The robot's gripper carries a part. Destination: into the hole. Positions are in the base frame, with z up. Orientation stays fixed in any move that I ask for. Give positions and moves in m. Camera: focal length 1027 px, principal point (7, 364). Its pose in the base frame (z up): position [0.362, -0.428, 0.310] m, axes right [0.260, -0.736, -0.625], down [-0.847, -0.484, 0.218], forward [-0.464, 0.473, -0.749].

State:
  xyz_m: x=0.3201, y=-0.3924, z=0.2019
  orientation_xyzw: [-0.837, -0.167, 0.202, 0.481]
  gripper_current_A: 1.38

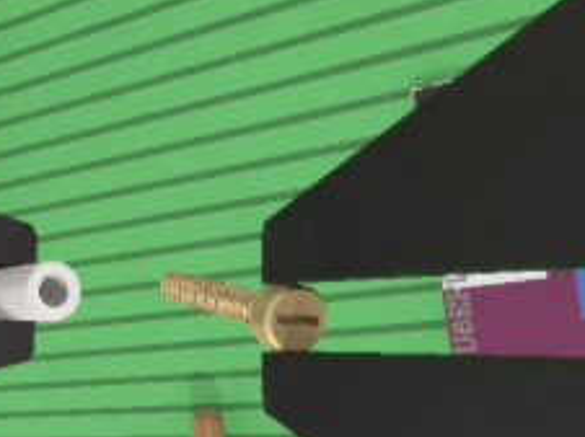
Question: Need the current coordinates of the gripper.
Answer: x=0.3201, y=-0.3924, z=0.2019
